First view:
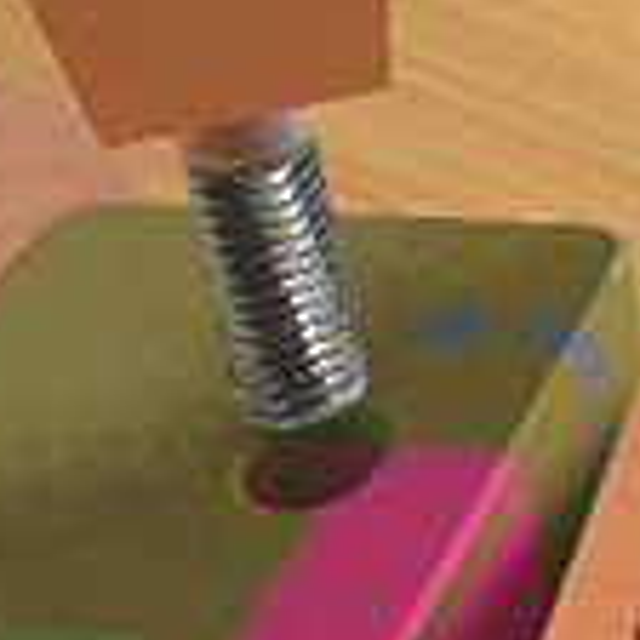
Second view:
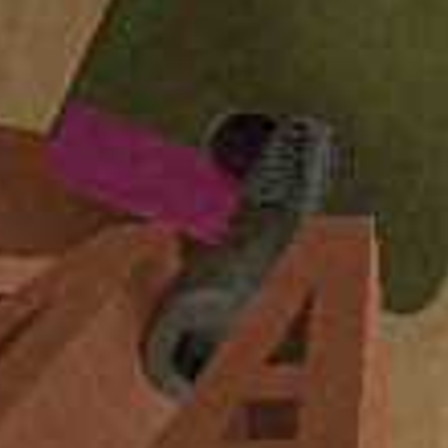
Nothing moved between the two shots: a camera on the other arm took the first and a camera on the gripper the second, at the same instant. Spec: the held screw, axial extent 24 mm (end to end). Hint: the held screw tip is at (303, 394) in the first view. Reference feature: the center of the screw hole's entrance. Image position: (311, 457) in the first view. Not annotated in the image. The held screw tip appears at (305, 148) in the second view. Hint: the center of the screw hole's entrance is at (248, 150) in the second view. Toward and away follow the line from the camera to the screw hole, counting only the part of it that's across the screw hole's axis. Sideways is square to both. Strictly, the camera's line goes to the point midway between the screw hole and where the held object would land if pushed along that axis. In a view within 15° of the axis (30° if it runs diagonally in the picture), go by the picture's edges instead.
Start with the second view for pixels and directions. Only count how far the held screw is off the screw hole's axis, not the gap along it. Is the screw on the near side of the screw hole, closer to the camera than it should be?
Yes
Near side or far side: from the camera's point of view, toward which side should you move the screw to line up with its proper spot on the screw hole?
Far side
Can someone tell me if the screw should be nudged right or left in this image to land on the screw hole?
It should be nudged left.
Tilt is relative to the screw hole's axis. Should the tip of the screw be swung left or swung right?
It should be swung right.
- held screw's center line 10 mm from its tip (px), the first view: (254, 174)
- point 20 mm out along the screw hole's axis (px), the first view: (198, 1)
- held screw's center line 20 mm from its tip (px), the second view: (229, 313)
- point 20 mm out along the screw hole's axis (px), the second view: (149, 311)
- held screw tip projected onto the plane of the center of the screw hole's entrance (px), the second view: (306, 147)
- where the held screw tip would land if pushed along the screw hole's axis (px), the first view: (304, 398)
